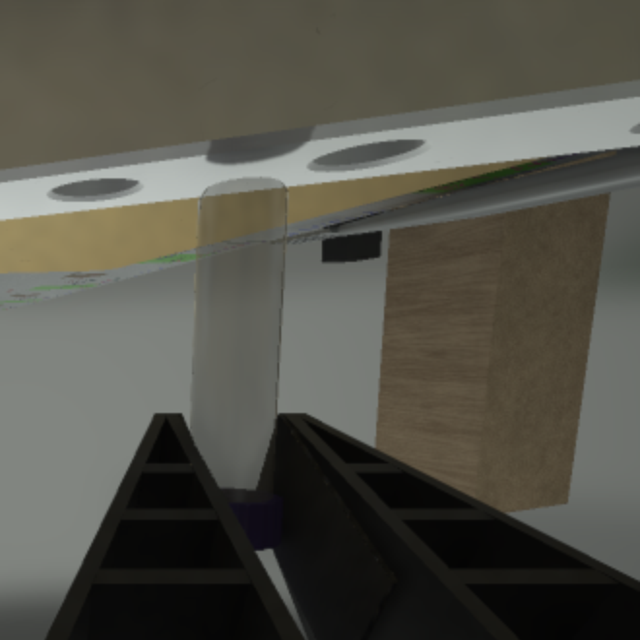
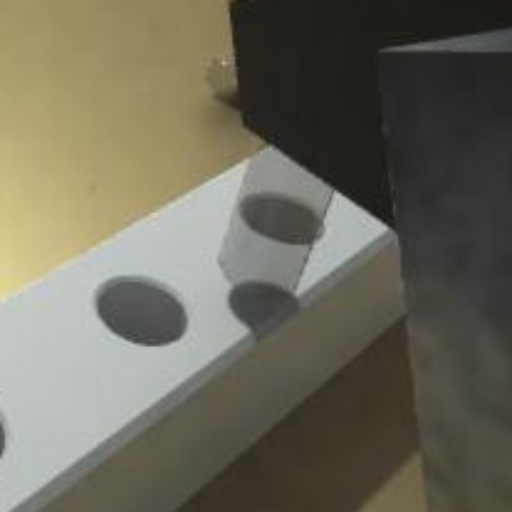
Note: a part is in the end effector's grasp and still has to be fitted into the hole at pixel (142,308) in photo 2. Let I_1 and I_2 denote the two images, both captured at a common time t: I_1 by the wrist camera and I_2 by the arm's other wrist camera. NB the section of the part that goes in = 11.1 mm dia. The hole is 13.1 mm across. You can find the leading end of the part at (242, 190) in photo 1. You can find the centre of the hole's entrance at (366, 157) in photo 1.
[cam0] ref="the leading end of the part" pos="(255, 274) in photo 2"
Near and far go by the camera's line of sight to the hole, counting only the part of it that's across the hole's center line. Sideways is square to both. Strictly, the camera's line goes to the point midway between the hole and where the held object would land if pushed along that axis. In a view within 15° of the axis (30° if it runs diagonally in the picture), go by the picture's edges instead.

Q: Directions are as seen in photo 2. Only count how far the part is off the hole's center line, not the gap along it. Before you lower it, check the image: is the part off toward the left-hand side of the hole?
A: No

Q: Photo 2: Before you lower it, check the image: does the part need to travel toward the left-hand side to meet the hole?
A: Yes

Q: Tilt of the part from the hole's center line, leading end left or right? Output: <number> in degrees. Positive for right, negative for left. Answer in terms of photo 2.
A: -6

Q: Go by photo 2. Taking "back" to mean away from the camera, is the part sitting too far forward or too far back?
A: too far back

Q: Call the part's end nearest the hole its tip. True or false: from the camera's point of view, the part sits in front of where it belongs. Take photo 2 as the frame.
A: False

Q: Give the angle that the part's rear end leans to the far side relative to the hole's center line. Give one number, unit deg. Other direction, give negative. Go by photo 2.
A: -1
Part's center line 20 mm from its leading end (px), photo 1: (235, 347)
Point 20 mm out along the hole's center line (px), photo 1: (357, 312)
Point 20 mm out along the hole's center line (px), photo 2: (154, 202)
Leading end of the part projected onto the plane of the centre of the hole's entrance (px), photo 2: (252, 293)
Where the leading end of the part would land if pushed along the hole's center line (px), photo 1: (243, 159)

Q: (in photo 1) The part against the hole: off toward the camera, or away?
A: toward the camera

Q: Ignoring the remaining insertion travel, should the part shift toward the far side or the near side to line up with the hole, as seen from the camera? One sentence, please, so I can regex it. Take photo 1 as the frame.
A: It should shift toward the far side.

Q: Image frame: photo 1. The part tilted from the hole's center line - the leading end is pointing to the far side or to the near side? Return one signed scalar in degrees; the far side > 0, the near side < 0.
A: 6

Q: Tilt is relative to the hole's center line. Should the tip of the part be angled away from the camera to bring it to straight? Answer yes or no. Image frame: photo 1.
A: no
